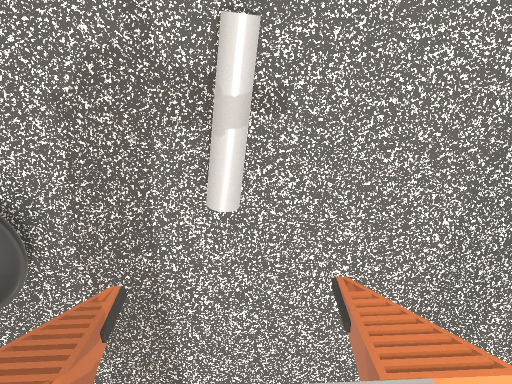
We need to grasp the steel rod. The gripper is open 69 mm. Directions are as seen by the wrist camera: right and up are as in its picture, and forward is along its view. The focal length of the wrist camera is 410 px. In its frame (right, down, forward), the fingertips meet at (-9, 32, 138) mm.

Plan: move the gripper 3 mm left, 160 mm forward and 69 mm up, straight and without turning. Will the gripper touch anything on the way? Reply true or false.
true

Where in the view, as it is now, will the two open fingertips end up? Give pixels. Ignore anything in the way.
(191, 142) and (286, 138)

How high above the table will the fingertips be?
-6 mm

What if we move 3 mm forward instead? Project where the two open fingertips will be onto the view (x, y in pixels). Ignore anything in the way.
(129, 288) and (330, 280)
